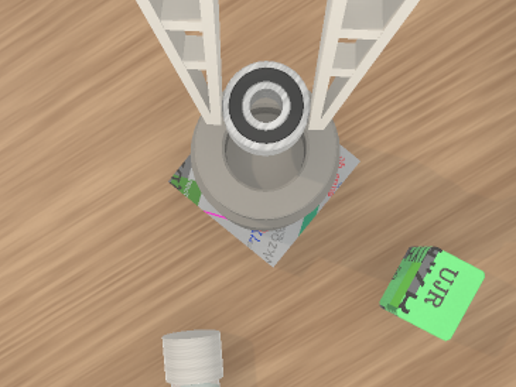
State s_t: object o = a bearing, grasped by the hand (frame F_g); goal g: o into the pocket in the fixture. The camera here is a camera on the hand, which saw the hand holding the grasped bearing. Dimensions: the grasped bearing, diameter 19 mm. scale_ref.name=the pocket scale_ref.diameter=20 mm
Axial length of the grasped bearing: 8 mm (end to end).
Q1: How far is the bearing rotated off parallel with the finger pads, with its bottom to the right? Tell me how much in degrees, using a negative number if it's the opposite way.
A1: 0
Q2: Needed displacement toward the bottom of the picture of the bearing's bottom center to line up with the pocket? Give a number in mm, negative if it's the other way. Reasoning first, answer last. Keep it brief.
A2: Bottom at [265, 113], pocket at [265, 147]
Gap along the axis ≈ 9.7 mm
Pushed straight in, it lands at [265, 122]
Its miss has a component of 25.5 px toward the top of the picture
Scale that way ≈ 4.15 px/mm
Offset = 25.5 / 4.15 = 6.1 mm
Answer: +6.1
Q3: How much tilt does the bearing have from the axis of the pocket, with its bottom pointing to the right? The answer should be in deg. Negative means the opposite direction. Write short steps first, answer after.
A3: Bottom at [265, 113]
10 mm back along its center line: [266, 103]
If it were straight, that would be at [266, 103]
The difference has a component of 0.0 px to the left
At about 4.76 px/mm, that's 0.0 / 4.76 = 0.0 mm
Its top leans asin(0.0 / 10) = 0° that way
Answer: 0
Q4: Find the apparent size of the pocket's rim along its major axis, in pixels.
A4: 83
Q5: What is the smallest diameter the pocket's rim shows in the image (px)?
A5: 81
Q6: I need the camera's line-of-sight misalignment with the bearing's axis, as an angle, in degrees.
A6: 12
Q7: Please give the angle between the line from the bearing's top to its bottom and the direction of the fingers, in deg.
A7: 23
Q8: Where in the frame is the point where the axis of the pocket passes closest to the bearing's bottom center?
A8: [266, 141]
